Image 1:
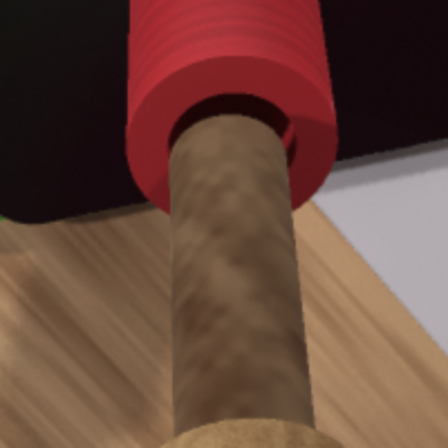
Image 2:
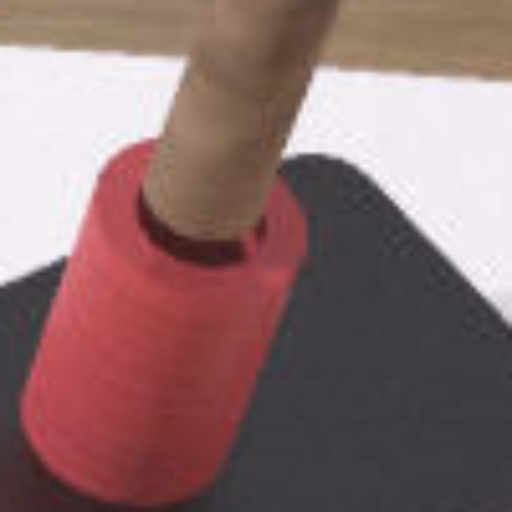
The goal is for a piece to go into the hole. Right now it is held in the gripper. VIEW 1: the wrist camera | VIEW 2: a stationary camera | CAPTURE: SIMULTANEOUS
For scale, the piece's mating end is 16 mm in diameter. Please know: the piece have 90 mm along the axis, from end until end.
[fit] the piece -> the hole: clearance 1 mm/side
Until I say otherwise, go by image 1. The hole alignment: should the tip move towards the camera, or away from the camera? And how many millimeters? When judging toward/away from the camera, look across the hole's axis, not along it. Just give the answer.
0 mm
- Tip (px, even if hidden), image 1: (227, 158)
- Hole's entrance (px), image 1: (231, 148)
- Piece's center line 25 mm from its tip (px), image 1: (235, 281)
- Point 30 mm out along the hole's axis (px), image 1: (240, 296)
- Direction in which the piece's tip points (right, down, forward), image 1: [0.00, -0.77, 0.64]
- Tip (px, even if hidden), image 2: (199, 203)
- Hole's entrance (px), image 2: (200, 217)
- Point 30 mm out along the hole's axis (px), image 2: (257, 62)
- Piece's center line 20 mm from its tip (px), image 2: (237, 100)
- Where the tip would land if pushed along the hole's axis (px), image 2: (195, 216)
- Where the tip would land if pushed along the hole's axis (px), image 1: (226, 146)
